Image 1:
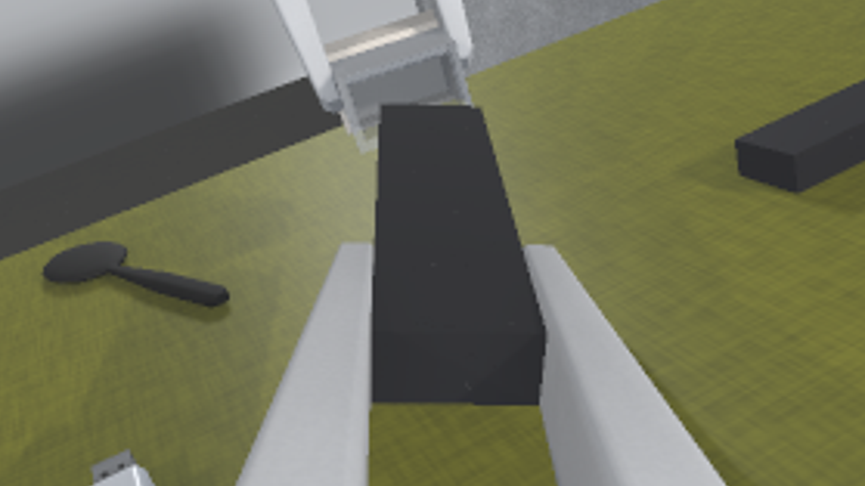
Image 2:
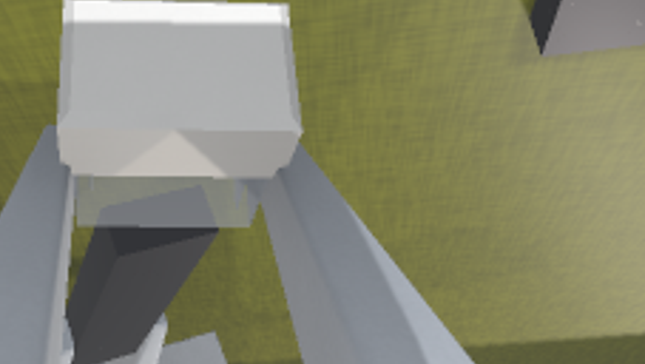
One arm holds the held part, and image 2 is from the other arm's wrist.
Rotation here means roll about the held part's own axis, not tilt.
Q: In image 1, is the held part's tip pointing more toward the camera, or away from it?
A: away

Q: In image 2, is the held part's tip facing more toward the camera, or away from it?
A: toward

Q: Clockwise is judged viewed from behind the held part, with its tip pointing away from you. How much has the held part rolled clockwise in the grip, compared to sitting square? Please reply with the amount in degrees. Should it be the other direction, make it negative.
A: 0
